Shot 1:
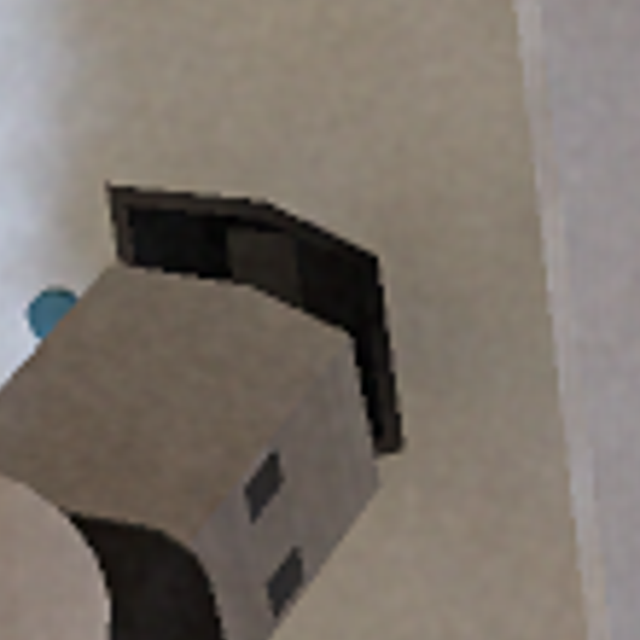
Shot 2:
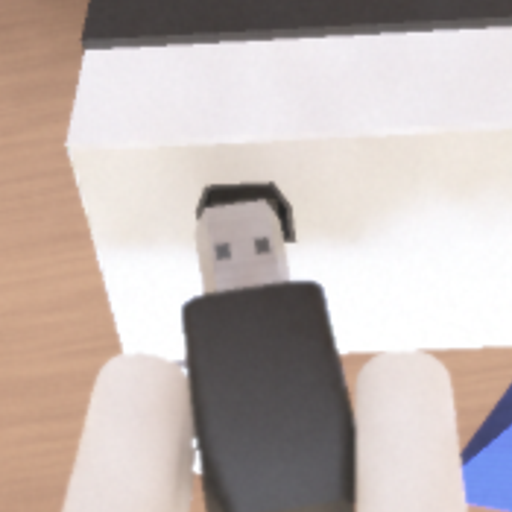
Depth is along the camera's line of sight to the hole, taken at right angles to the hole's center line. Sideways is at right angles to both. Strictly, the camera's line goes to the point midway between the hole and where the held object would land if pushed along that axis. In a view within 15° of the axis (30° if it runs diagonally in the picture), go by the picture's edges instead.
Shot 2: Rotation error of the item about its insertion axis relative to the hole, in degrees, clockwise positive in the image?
+3
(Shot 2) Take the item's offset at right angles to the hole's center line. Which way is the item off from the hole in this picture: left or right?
left
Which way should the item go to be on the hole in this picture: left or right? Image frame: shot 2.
right
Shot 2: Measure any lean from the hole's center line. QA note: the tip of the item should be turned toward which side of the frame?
Right
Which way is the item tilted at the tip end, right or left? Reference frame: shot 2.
Left
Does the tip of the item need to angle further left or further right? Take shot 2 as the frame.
Further right
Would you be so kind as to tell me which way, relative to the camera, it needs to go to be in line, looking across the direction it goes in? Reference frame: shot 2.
Away from the camera
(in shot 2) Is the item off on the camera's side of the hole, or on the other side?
the camera's side
